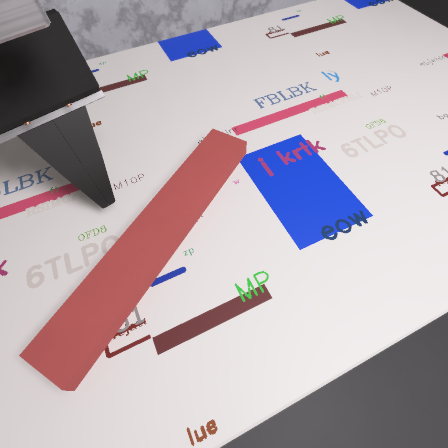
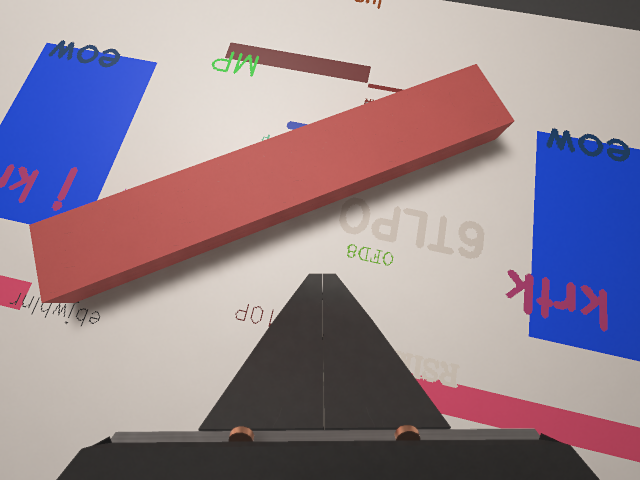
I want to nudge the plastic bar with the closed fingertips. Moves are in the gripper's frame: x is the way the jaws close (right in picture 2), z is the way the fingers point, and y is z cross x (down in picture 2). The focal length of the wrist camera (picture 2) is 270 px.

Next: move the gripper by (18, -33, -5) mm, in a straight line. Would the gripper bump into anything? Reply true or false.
false

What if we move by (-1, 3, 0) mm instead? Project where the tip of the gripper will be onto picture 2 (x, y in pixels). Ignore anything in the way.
(321, 283)
